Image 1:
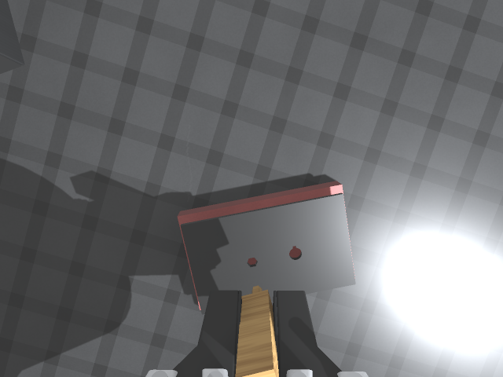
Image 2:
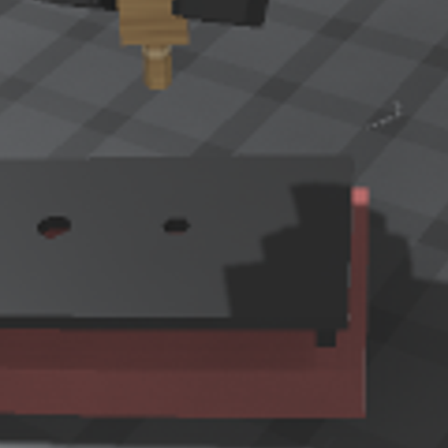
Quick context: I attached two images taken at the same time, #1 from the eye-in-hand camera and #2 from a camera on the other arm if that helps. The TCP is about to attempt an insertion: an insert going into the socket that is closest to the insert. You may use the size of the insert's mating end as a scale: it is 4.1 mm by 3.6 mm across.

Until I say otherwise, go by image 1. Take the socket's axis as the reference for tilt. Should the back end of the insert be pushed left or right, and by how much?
Right, 2.9°

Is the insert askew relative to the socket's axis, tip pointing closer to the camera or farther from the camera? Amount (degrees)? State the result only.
0.7° farther

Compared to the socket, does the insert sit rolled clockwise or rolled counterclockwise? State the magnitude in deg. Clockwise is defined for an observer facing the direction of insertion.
Hard to tell from this view: probably between 18.0° clockwise and 9.0° counterclockwise. A closer look or another angle would help.

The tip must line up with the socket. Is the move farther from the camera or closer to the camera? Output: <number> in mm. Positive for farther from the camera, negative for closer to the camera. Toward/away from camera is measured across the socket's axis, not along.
-0.9

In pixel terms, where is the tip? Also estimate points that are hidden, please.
(257, 290)

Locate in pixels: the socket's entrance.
(252, 262)

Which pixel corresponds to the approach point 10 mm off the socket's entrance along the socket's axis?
(253, 271)

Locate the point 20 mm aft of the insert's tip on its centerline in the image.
(257, 318)

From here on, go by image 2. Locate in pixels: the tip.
(158, 84)

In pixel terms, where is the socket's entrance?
(176, 225)

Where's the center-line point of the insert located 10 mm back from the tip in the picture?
(155, 25)

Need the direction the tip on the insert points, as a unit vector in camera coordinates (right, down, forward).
[0.05, 0.87, 0.50]

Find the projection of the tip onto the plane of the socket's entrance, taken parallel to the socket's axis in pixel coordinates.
(173, 222)

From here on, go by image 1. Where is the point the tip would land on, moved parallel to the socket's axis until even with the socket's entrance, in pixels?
(253, 263)
